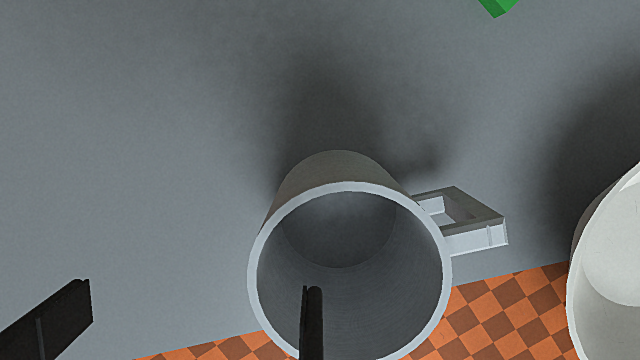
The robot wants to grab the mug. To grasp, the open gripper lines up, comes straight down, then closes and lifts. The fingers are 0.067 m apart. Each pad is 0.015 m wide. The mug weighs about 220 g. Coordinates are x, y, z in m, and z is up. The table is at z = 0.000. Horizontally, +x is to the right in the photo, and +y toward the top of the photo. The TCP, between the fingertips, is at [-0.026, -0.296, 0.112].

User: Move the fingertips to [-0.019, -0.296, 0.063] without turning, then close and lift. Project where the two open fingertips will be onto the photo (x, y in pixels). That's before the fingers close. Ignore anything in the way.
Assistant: [172, 243] and [322, 248]

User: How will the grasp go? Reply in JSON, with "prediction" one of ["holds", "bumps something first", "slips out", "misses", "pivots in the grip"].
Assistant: {"prediction": "holds"}

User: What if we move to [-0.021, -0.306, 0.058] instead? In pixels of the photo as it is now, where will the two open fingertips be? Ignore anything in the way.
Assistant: [173, 261] and [316, 265]

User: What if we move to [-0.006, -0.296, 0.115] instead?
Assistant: [150, 305] and [366, 311]

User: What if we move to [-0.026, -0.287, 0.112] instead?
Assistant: [88, 276] and [302, 282]

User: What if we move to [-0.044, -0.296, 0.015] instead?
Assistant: [160, 212] and [277, 216]

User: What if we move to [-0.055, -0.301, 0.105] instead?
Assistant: [17, 303] and [215, 309]

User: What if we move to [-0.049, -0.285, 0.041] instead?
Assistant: [126, 207] and [261, 211]

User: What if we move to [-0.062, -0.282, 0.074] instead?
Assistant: [53, 222] and [216, 227]
